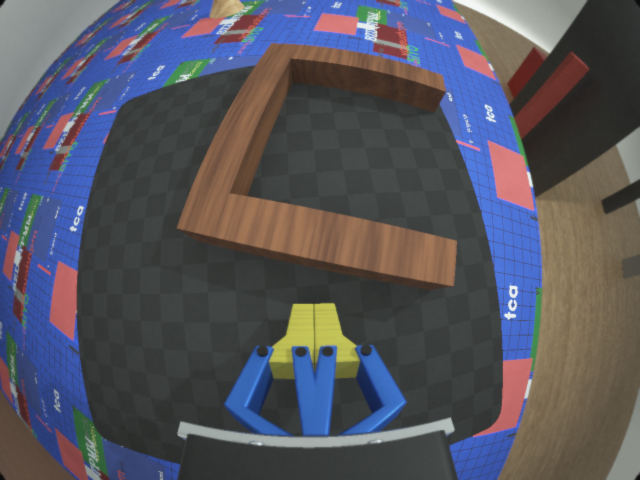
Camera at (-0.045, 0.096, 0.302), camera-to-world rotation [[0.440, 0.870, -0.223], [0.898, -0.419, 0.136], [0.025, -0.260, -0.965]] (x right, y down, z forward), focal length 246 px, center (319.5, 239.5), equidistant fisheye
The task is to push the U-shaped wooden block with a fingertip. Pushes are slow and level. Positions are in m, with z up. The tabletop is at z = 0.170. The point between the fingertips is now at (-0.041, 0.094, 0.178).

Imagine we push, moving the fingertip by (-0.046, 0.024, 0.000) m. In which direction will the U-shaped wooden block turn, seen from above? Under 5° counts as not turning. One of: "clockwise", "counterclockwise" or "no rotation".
no rotation

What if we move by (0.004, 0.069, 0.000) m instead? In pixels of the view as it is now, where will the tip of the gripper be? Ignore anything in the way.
(429, 259)

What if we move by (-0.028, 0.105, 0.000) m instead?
(445, 189)

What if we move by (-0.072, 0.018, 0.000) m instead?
(287, 181)

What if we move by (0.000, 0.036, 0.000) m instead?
(376, 281)
